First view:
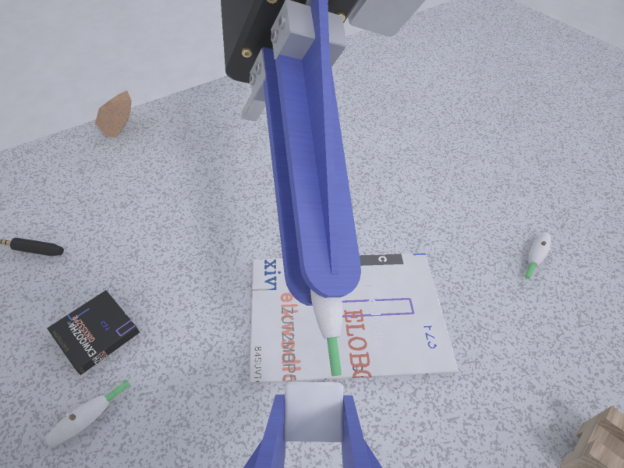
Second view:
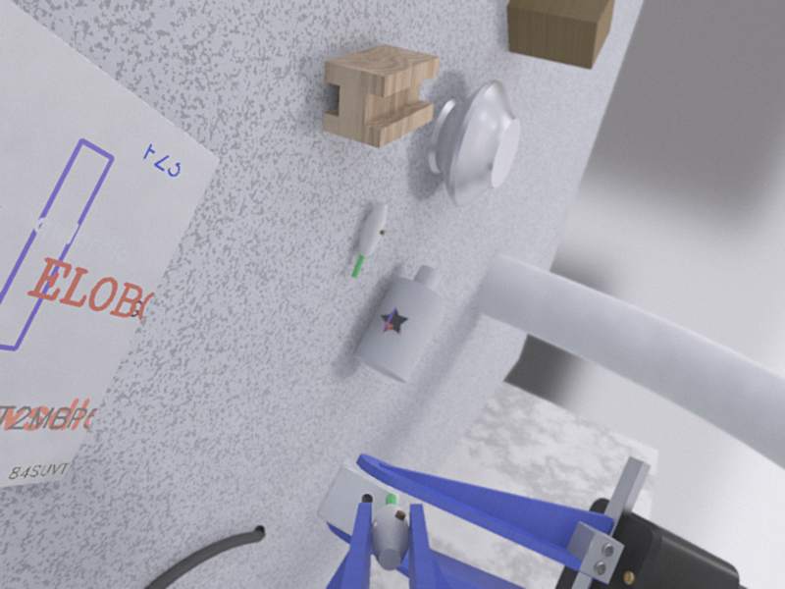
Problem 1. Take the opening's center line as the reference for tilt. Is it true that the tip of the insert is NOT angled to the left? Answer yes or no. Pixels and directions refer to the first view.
yes
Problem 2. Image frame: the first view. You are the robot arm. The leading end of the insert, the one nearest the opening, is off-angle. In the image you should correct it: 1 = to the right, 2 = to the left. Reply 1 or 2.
2
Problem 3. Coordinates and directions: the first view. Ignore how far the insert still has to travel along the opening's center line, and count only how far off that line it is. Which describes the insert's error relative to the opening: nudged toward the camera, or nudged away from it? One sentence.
It's nudged toward the camera.
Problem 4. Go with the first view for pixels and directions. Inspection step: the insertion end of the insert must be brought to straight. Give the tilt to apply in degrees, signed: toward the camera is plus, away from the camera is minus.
5°
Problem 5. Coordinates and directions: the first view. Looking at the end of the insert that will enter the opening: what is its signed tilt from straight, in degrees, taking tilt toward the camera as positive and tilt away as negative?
-5°
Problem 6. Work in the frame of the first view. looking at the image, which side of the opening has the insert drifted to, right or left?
right
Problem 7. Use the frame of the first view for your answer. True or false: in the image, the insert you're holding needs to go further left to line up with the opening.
True
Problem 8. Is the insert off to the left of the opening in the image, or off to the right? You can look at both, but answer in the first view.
It's off to the right.
